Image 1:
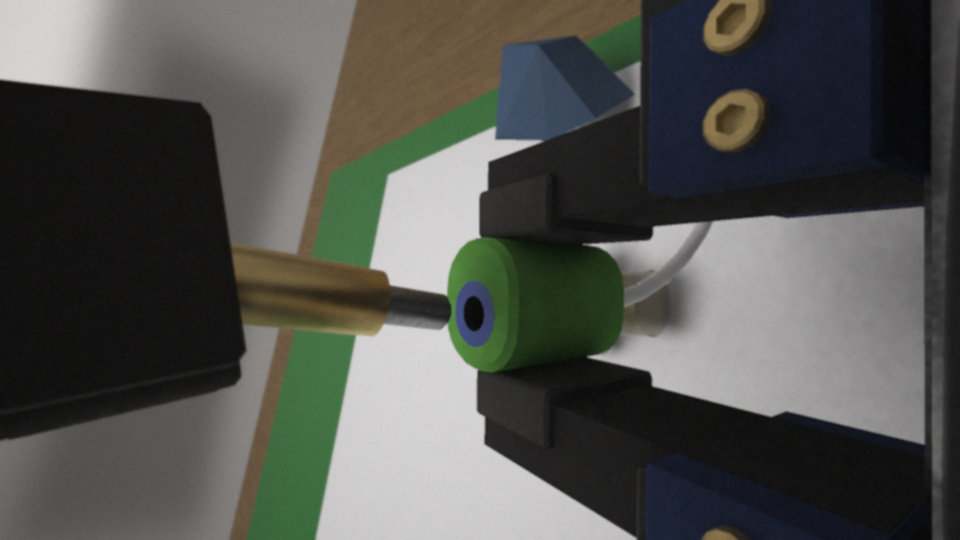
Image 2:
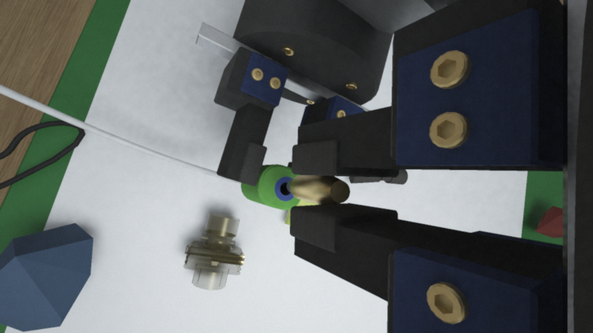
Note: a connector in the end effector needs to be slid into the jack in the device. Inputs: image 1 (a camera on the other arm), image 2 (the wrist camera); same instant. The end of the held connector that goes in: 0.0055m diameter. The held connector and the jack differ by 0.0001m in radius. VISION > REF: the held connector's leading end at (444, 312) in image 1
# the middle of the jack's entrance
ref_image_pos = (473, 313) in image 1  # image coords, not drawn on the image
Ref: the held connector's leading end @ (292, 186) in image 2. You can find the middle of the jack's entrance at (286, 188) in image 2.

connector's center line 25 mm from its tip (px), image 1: (263, 287)
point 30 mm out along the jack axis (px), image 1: (271, 325)
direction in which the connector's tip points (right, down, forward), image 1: [0.81, 0.18, 0.56]
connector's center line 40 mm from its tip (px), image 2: (338, 191)
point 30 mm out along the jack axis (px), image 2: (325, 194)
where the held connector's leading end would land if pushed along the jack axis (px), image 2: (285, 185)
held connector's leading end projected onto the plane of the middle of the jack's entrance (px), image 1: (479, 310)
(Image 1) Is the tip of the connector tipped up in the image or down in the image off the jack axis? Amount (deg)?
down, 9°
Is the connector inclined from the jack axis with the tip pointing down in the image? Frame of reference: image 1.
yes
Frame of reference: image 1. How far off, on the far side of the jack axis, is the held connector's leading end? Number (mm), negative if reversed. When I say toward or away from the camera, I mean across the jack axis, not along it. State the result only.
-1.5
